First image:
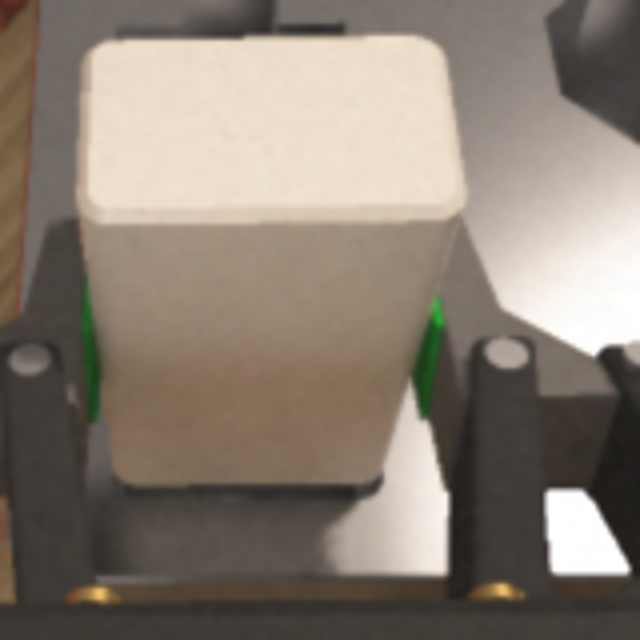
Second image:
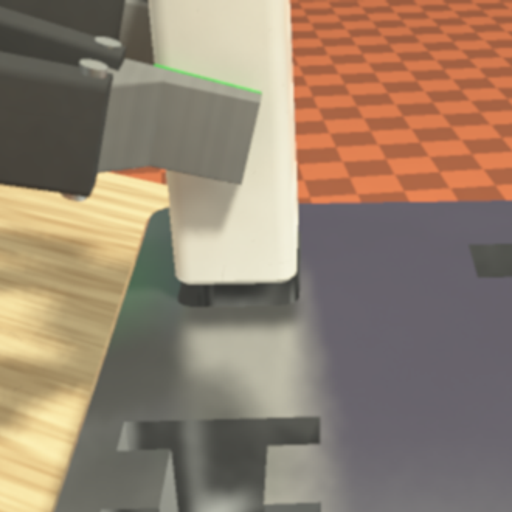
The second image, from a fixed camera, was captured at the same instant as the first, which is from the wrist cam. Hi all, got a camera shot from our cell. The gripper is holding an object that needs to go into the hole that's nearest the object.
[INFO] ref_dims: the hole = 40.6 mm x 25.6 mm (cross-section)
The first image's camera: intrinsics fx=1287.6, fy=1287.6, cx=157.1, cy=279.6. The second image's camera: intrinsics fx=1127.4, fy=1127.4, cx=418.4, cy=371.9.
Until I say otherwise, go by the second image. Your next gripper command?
It's lined up and straight, so push it straight in.
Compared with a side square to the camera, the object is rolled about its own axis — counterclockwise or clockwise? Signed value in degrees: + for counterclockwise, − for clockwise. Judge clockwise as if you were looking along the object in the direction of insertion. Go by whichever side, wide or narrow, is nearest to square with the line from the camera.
-5
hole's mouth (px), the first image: [246, 422]
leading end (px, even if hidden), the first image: [245, 410]
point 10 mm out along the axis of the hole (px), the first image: [248, 392]
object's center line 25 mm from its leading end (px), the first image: [251, 327]
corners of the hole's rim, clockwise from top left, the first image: [115, 350], [371, 347], [386, 499], [112, 502]
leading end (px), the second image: [241, 246]
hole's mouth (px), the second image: [243, 264]
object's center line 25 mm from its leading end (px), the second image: [233, 137]
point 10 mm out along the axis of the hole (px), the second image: [240, 223]
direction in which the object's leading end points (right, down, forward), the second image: [-0.02, 0.86, 0.51]
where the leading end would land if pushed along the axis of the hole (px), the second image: [242, 264]
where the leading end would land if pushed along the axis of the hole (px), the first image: [244, 423]
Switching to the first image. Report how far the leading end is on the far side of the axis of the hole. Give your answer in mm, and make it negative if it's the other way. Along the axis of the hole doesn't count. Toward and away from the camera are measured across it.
-0.2
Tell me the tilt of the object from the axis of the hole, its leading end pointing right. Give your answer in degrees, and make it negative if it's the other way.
0
